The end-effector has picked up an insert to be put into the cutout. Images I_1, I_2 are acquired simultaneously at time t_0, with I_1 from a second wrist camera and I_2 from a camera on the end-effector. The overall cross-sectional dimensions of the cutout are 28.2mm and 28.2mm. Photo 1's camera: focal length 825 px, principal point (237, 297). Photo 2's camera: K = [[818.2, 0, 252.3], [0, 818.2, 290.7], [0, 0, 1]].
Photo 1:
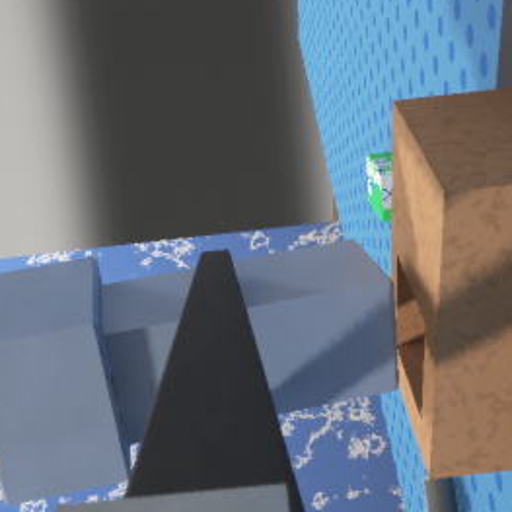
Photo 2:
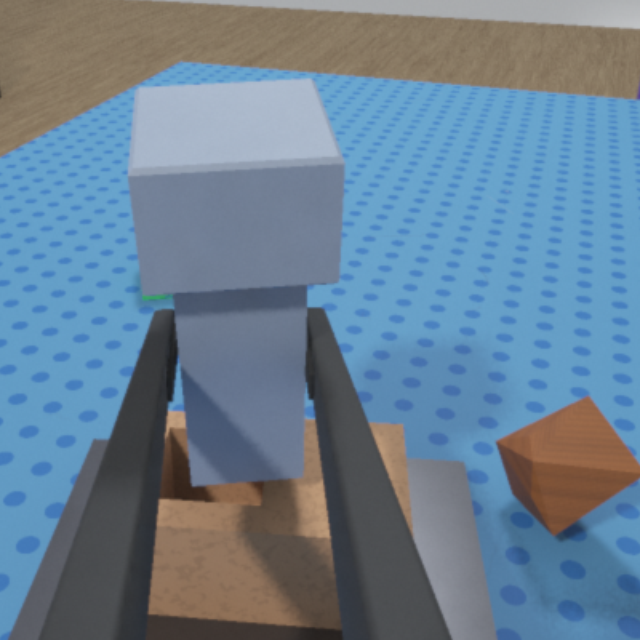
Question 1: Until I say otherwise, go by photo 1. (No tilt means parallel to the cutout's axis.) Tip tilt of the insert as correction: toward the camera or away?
As correction, the tip should be tilted 6° toward the camera.
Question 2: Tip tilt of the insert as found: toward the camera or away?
As found, the tip is tilted 6° away from the camera.
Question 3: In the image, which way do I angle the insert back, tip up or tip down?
Tip down
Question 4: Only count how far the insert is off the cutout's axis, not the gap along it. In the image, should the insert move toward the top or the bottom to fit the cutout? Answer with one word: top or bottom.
bottom
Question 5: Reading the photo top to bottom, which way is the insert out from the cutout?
Toward the top
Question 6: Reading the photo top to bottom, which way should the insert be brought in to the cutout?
Toward the bottom
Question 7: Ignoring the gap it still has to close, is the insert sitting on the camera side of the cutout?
Yes
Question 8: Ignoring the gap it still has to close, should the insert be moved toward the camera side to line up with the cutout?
No
